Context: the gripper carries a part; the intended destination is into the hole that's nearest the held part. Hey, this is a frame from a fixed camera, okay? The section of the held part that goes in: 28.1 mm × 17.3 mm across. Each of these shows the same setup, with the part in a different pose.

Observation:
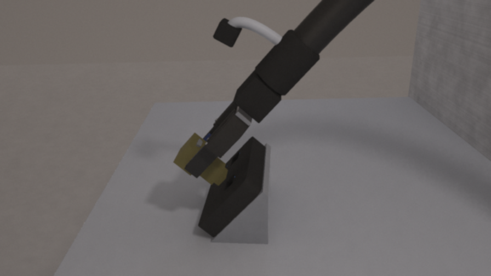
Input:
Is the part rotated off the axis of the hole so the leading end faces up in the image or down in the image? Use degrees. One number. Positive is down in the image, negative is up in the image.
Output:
0
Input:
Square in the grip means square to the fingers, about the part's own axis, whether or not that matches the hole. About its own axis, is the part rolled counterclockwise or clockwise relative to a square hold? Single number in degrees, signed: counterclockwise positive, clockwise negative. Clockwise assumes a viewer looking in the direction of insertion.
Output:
0
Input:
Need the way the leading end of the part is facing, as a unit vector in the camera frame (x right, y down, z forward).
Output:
[0.76, 0.62, 0.20]
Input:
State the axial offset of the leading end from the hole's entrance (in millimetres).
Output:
11.7

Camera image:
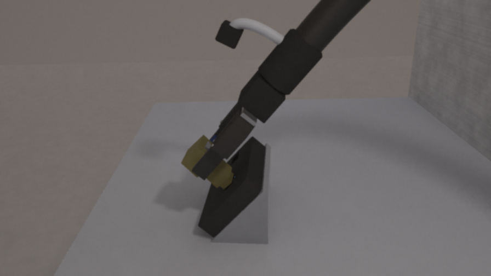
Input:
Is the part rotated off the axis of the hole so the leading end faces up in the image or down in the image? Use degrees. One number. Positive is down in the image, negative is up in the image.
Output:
4
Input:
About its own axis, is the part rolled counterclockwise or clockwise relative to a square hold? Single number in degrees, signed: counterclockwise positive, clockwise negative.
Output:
0
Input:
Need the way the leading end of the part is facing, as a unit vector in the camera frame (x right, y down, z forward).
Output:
[0.71, 0.67, 0.21]
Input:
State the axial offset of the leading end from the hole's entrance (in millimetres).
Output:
0.8

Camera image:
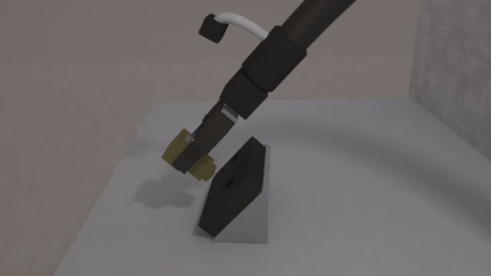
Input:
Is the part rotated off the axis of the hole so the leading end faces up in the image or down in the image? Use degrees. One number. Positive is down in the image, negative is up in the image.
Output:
1
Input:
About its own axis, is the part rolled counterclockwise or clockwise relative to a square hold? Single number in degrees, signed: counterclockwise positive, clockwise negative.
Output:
0
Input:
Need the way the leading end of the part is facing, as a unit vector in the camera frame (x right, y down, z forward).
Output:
[0.75, 0.63, 0.21]
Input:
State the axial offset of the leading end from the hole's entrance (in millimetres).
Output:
28.6

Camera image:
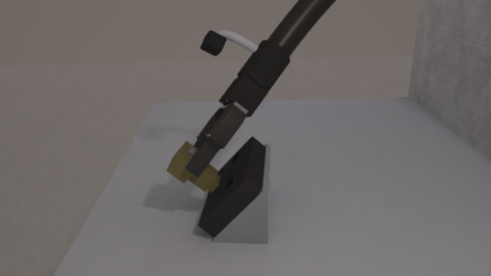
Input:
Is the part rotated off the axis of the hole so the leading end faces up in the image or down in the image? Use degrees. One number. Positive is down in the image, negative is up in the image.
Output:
-2
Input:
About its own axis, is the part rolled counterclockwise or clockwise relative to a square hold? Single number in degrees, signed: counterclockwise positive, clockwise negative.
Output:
-28
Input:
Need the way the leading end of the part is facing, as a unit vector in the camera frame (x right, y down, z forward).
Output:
[0.77, 0.60, 0.22]
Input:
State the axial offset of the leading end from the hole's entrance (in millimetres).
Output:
11.6

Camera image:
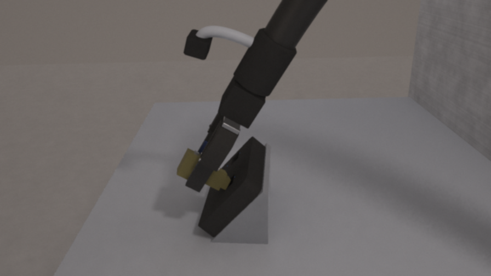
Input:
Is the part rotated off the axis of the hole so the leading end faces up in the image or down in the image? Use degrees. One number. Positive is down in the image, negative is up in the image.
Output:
-12
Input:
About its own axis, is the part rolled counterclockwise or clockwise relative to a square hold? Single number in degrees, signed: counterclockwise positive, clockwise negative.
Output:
25
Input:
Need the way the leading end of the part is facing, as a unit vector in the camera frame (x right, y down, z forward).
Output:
[0.87, 0.45, 0.19]
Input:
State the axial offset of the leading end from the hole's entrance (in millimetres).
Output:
1.9

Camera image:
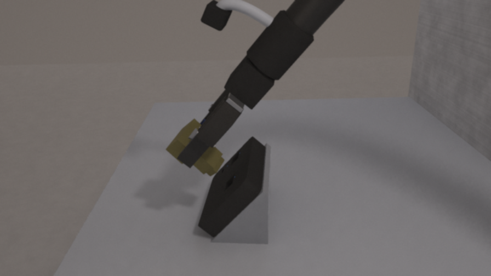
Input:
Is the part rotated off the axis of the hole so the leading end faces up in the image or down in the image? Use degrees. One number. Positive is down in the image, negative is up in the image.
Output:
4
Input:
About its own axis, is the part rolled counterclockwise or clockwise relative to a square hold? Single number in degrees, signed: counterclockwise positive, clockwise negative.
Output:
-24
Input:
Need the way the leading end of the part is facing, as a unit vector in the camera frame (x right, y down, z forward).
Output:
[0.71, 0.67, 0.22]
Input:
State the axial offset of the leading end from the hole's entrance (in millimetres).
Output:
29.8

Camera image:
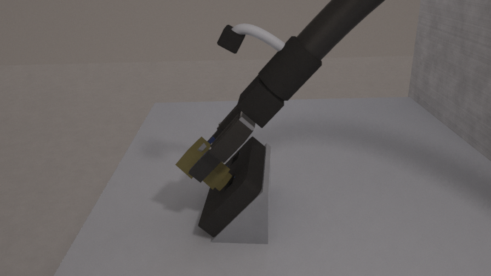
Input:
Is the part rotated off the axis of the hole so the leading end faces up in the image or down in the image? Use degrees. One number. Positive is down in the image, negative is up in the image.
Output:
3
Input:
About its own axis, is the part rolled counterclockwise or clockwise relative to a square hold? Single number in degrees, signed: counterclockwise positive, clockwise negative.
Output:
-9
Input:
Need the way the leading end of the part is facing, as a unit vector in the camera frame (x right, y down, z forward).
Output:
[0.75, 0.67, 0.04]
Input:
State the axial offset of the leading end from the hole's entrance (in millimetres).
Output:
3.2

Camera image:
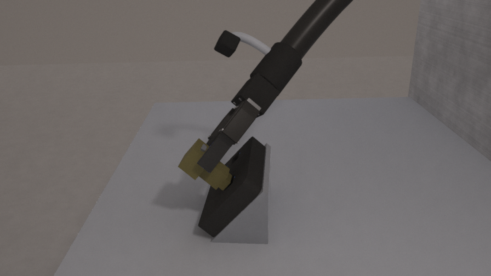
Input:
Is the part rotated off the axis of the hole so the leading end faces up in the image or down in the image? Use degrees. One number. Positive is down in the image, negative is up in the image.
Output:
0
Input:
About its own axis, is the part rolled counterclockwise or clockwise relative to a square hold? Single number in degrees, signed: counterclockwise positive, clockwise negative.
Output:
-31
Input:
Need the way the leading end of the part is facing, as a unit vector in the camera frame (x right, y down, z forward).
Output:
[0.76, 0.63, 0.16]
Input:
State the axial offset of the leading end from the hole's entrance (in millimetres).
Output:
1.5
